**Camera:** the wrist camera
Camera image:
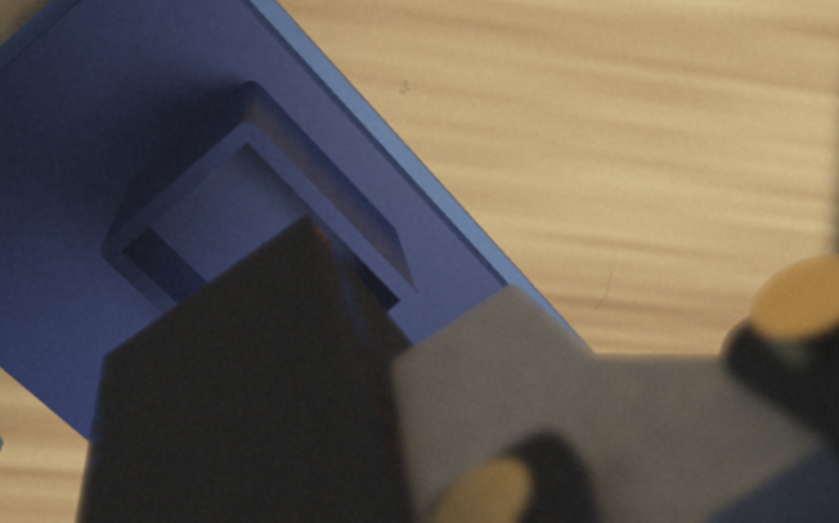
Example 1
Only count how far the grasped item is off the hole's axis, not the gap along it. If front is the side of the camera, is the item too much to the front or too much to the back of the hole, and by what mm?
Too much to the front, 6.5 mm.

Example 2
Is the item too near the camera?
Yes

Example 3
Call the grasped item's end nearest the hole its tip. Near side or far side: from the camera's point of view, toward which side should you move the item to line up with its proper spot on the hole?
Far side

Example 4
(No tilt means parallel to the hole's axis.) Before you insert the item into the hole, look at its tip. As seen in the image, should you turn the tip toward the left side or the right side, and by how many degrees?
The right side, 3.5 degrees

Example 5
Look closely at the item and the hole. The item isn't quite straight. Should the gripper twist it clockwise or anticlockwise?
anticlockwise

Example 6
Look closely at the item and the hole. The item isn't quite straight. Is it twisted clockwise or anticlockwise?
clockwise

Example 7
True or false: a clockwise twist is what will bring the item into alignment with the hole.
False

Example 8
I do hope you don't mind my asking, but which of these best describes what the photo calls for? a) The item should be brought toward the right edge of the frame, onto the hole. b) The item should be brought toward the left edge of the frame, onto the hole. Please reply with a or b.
b

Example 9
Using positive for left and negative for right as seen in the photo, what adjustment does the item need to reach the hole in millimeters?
+3.8 mm

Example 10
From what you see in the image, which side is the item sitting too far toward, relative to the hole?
The right

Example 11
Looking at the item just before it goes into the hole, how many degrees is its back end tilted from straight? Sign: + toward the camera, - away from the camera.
-3.1°
